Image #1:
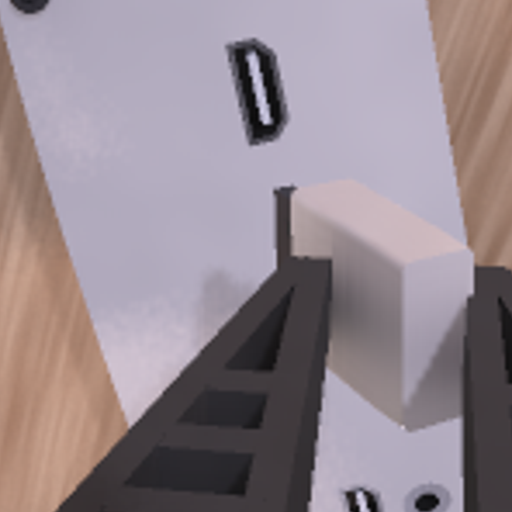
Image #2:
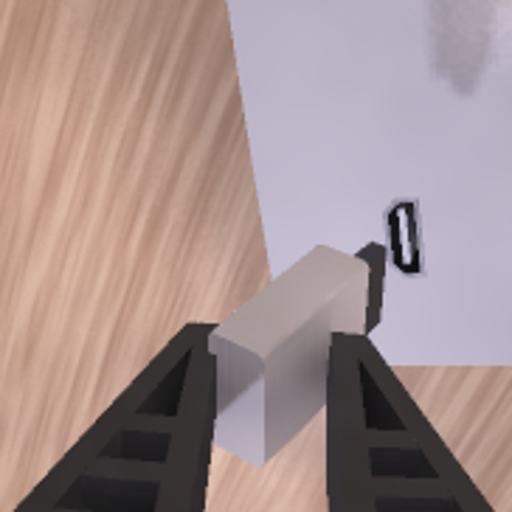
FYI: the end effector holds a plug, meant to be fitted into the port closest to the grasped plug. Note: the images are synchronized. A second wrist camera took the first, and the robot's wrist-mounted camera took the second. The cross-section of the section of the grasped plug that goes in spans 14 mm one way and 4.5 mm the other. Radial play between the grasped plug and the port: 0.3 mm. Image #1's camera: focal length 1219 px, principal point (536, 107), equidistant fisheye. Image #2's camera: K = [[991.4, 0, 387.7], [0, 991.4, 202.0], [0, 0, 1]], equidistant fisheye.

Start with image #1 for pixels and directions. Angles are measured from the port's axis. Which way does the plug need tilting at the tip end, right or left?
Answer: Right

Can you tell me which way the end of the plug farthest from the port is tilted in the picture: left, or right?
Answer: Right

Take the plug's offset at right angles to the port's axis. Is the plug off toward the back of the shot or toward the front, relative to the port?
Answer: Toward the back

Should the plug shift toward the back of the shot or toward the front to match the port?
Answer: Toward the front

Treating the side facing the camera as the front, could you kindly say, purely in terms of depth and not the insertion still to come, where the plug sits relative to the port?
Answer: Behind it

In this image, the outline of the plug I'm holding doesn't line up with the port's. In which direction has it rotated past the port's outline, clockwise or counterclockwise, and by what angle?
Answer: Clockwise, 12°.

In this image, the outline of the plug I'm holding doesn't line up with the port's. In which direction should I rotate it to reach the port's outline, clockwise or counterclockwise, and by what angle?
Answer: Counterclockwise, 12°.
